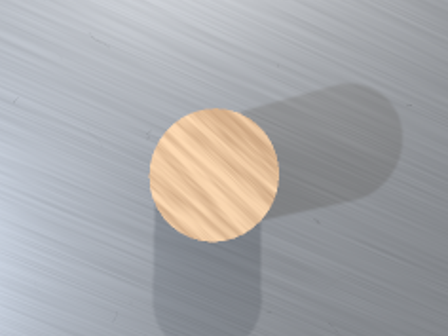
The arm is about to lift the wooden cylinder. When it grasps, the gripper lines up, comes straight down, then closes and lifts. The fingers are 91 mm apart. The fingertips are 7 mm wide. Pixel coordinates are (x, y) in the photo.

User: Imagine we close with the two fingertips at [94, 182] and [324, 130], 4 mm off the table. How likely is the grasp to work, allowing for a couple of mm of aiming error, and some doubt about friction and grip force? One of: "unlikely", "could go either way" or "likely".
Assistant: likely
